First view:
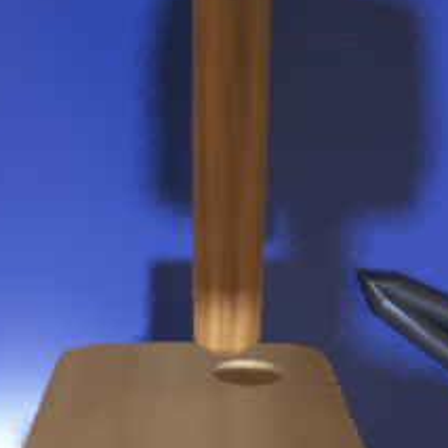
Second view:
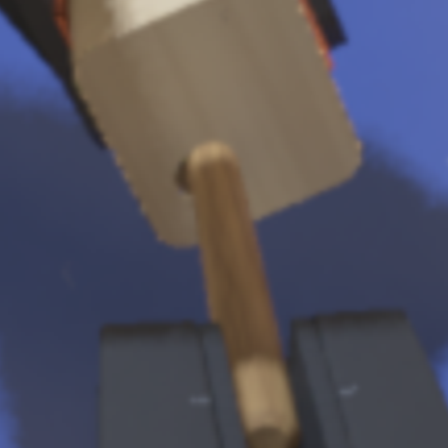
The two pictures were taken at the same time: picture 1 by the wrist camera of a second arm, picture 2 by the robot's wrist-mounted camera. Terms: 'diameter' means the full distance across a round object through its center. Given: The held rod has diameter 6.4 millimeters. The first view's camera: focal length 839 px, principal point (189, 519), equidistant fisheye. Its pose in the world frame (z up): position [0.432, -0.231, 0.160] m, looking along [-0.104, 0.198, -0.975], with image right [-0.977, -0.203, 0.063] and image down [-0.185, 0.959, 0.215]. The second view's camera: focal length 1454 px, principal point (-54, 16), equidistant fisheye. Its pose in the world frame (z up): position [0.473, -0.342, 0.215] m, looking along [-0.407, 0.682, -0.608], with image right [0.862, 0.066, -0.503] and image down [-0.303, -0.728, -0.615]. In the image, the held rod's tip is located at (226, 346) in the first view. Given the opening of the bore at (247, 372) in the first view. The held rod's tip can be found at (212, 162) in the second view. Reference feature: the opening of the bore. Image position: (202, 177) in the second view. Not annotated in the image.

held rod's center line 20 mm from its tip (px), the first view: (230, 143)
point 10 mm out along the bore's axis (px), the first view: (250, 279)
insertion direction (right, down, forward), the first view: [0.00, 0.85, 0.53]
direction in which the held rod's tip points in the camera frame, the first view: [0.00, 0.79, 0.61]
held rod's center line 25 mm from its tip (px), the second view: (230, 256)
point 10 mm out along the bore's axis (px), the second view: (211, 217)
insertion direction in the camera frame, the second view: [0.04, -0.40, 0.91]
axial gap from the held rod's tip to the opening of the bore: 4 mm
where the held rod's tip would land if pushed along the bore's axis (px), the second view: (208, 146)
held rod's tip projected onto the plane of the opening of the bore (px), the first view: (225, 386)

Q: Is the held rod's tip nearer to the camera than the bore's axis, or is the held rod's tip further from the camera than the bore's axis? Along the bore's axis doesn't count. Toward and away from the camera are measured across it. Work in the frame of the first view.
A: nearer

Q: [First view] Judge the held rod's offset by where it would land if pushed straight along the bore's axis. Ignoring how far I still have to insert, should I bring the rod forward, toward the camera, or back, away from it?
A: I should bring it back.

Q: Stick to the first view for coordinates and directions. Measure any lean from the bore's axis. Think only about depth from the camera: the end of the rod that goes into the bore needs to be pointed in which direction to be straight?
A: Toward the camera

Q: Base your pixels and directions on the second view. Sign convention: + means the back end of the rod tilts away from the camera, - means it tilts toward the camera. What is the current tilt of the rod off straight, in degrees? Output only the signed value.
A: -6

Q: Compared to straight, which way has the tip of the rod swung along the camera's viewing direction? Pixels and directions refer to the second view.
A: Away from the camera
